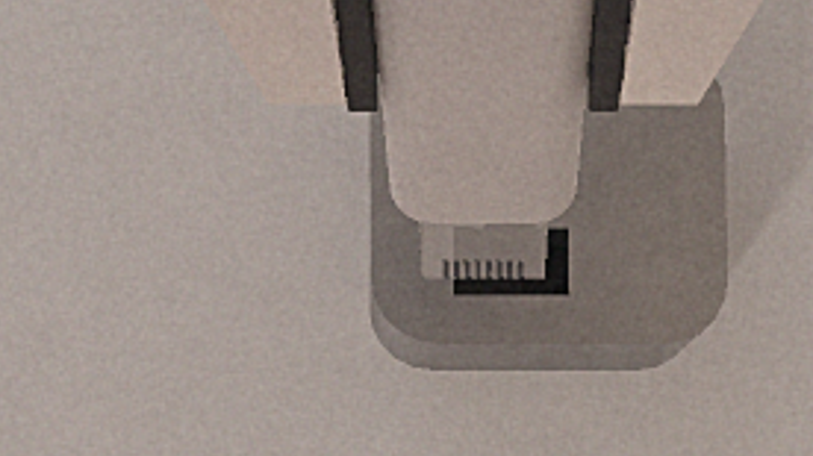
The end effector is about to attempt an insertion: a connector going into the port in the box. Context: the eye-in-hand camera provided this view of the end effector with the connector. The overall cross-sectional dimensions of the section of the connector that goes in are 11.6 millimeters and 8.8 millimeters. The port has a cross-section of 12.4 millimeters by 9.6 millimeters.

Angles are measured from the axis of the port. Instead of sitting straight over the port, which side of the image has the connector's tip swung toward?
Right
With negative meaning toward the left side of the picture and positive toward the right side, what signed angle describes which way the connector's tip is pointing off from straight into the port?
+4°
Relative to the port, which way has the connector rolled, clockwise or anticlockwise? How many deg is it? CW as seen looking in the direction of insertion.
clockwise, 1°
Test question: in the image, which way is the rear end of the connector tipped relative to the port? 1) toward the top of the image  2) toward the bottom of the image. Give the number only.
1
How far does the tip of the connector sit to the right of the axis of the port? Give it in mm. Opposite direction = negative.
-4.5
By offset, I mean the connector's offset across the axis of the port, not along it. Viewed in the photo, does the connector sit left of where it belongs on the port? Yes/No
Yes
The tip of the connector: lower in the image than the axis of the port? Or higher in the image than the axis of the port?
lower
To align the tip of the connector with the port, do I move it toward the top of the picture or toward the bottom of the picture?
up
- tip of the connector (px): (483, 248)
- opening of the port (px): (511, 261)
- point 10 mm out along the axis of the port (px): (519, 241)
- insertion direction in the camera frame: [-0.07, 0.09, 0.99]
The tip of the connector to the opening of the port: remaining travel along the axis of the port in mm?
Can't tell exactly from nearly end-on: about 9 to 30 mm. A side view would settle it.
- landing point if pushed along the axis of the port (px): (469, 289)
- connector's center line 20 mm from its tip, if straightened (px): (499, 198)
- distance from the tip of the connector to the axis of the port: 5.5 mm
